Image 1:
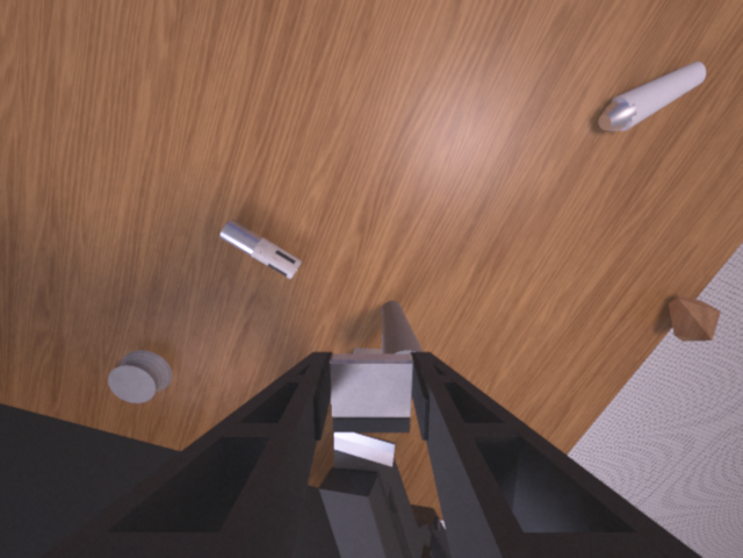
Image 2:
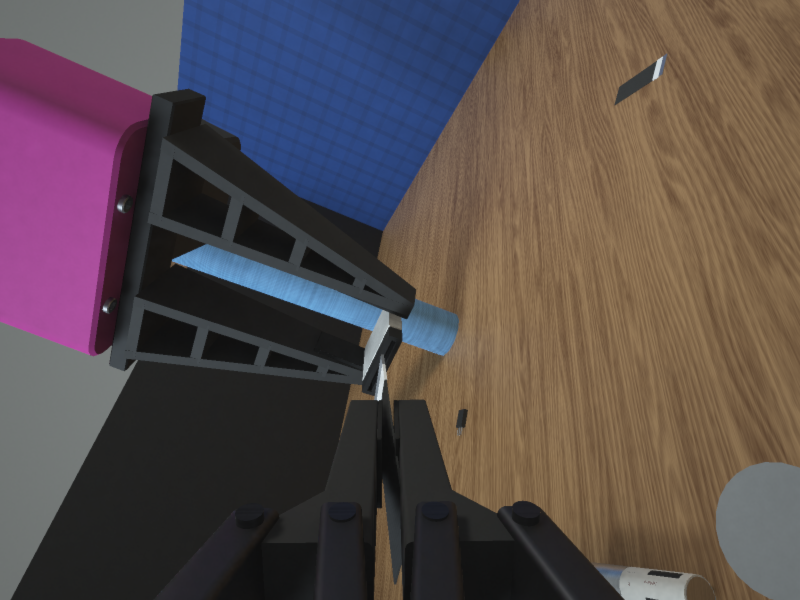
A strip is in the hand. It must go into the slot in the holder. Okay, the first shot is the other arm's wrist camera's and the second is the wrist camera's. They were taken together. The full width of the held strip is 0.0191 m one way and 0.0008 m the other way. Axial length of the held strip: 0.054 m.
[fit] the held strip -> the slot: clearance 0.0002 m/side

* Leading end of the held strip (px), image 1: (364, 434)
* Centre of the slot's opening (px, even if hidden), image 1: (371, 427)
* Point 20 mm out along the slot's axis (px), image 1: (371, 477)
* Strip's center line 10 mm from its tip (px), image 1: (362, 456)
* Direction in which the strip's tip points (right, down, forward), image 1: [0.05, -0.91, -0.42]
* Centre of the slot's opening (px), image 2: (381, 367)
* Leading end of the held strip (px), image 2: (378, 378)
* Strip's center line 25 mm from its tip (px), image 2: (387, 448)
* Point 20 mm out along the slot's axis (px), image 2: (380, 413)
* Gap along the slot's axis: 0.0030 m
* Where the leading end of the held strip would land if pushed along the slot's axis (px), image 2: (378, 372)
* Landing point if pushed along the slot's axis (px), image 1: (363, 427)
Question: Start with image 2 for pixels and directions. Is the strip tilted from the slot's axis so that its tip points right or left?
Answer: Left
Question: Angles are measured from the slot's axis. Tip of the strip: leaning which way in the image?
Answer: Left
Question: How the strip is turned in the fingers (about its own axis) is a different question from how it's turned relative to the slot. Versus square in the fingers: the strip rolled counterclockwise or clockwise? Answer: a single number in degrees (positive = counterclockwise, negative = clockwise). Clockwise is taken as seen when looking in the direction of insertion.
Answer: -7
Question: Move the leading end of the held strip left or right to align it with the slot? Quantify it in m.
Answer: Right, 0.0007 m
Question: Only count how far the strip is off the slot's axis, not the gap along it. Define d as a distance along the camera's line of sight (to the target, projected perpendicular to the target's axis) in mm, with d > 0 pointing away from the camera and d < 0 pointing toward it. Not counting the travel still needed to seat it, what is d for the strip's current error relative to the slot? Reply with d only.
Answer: 2.1
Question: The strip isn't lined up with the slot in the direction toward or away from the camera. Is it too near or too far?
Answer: Too far
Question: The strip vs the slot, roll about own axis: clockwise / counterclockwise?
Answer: Counterclockwise
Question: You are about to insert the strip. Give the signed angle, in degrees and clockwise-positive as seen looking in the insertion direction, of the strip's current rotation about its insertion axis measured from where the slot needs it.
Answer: -15°
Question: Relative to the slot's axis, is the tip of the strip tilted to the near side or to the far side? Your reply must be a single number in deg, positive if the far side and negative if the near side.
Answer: -5
